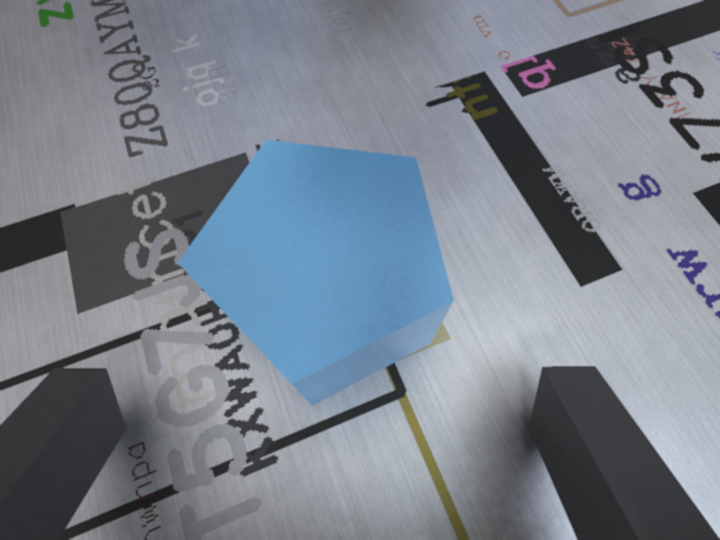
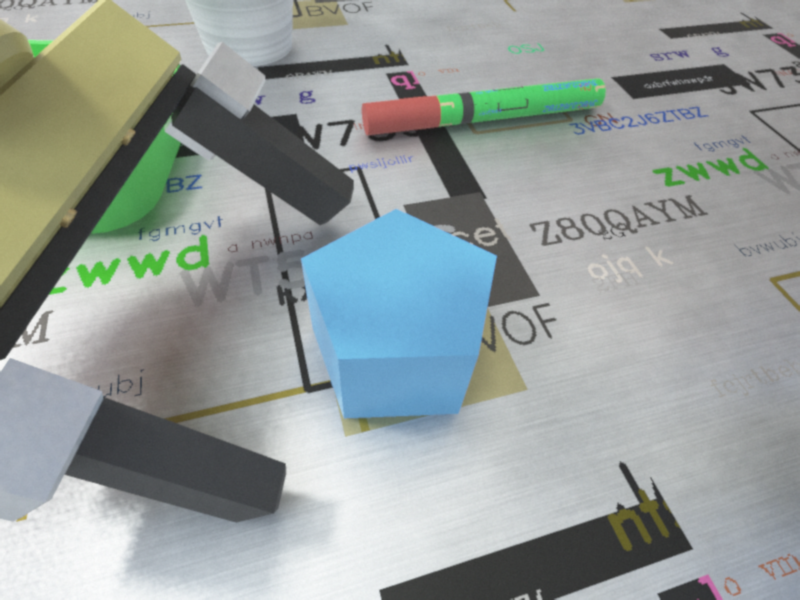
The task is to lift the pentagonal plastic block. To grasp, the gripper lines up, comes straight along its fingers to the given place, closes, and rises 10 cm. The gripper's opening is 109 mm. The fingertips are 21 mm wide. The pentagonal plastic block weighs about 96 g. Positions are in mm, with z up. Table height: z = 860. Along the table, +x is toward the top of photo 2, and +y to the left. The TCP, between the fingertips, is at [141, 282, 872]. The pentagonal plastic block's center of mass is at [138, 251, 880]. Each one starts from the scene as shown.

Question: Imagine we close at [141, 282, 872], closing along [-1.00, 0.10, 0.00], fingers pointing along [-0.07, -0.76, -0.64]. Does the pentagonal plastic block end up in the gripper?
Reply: No

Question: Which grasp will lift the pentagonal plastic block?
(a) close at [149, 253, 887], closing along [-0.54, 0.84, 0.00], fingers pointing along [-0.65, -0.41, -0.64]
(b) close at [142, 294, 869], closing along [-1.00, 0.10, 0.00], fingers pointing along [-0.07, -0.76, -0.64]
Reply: (a)

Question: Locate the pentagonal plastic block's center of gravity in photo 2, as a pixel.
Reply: [399, 318]

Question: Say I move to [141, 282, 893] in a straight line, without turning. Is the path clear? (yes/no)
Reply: yes

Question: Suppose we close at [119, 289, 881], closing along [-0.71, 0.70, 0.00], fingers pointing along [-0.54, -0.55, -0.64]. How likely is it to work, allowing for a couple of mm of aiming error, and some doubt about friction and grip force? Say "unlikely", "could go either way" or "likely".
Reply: unlikely

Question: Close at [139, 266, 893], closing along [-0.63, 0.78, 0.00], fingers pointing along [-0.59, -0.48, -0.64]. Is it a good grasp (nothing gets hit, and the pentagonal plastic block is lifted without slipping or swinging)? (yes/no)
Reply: yes
